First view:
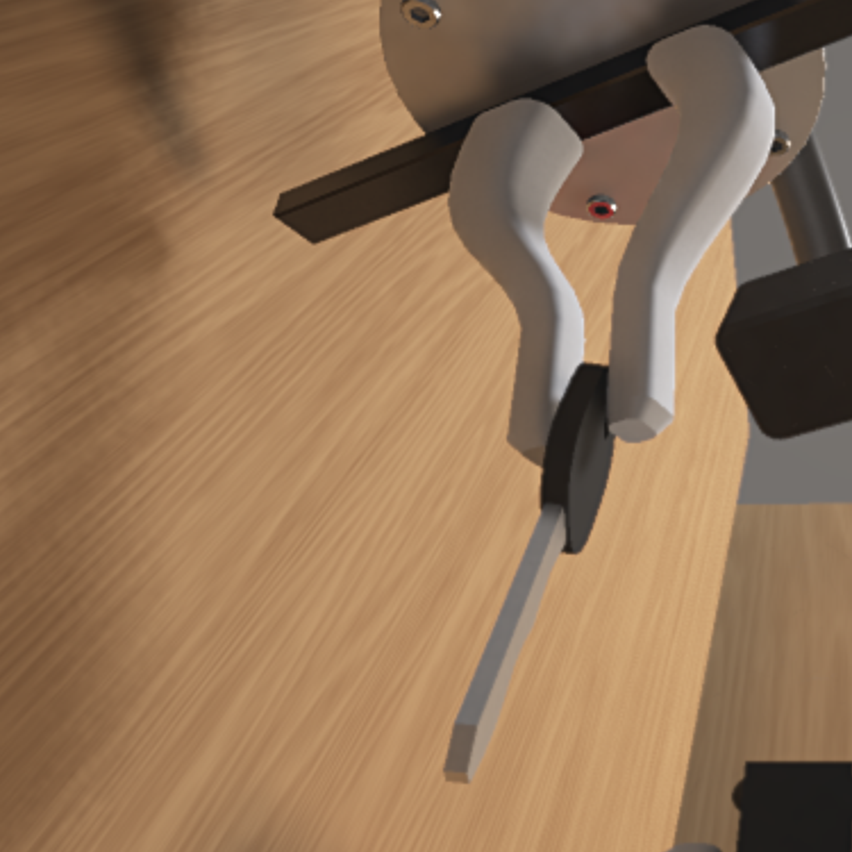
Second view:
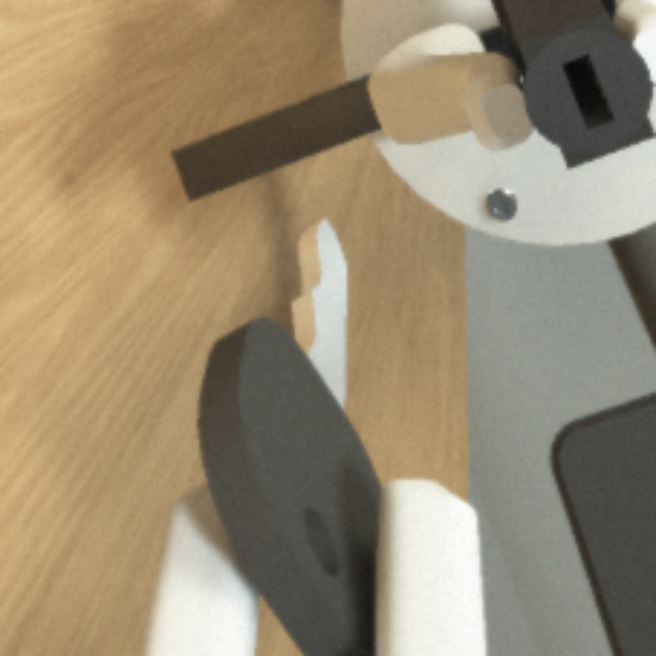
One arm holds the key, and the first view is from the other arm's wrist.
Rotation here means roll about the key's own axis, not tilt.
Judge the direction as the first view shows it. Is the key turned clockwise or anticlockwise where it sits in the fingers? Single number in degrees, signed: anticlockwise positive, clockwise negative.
-30
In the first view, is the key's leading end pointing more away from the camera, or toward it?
Toward
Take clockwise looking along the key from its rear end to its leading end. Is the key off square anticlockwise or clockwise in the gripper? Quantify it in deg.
30 deg anticlockwise
